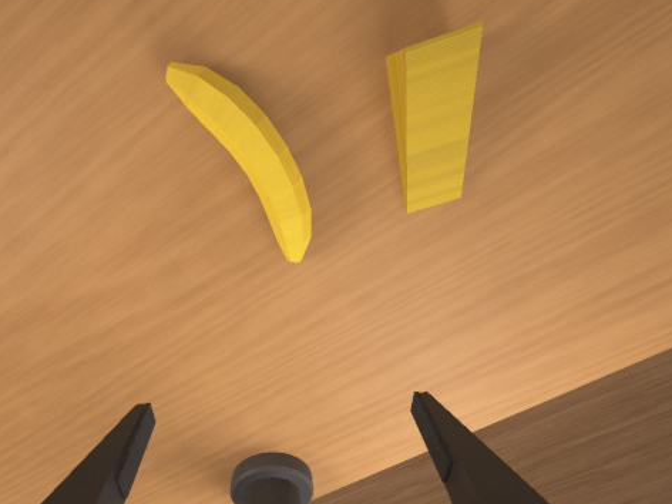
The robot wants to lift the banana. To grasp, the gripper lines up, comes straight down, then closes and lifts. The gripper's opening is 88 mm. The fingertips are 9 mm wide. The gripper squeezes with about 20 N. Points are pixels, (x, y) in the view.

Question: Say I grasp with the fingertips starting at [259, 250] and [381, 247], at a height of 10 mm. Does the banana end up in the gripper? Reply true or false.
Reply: false
